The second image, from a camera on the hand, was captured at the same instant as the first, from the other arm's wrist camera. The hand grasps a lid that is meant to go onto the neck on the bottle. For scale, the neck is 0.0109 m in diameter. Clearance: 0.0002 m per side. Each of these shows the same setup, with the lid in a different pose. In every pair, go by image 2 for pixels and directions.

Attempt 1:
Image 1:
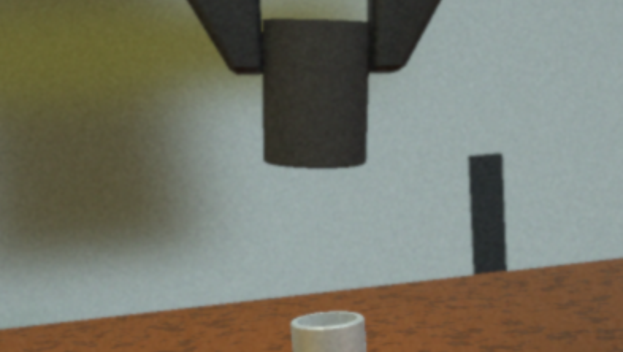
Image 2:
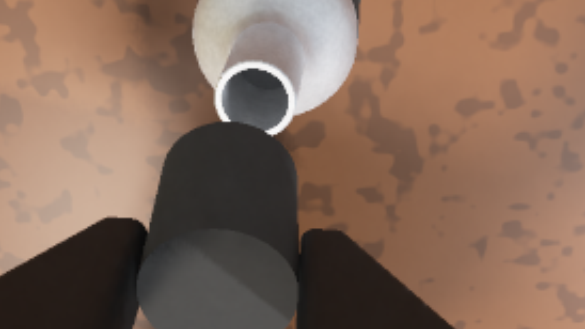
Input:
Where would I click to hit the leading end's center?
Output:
(229, 180)
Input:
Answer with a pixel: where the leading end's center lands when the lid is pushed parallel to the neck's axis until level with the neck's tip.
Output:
(255, 100)

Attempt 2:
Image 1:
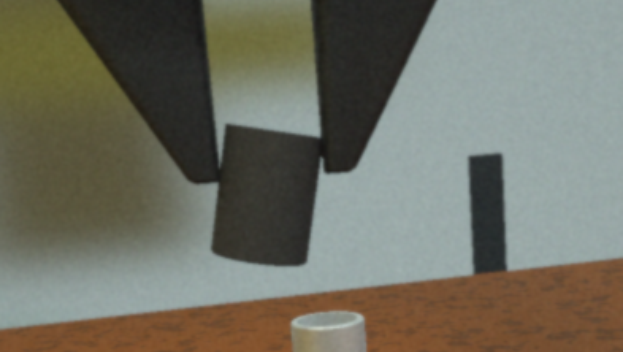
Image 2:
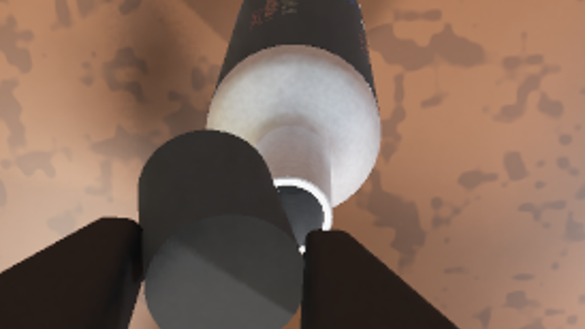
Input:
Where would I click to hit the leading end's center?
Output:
(205, 191)
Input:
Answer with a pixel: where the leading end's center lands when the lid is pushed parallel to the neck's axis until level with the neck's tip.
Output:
(213, 157)

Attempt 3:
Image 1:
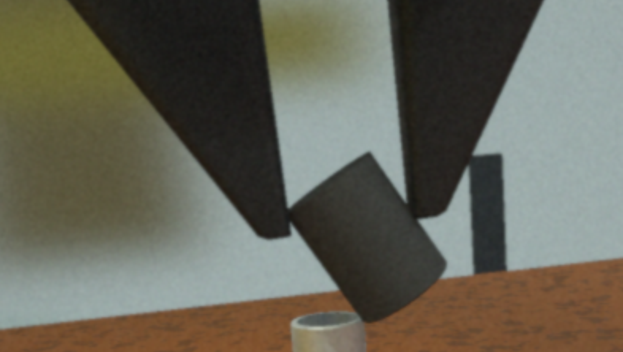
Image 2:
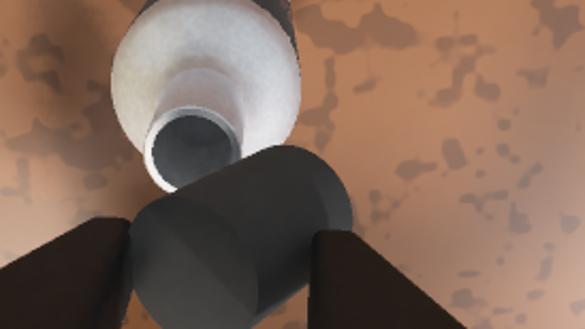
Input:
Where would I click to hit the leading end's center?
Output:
(293, 210)
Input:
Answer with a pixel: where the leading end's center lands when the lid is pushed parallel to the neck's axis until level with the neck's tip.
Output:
(291, 196)
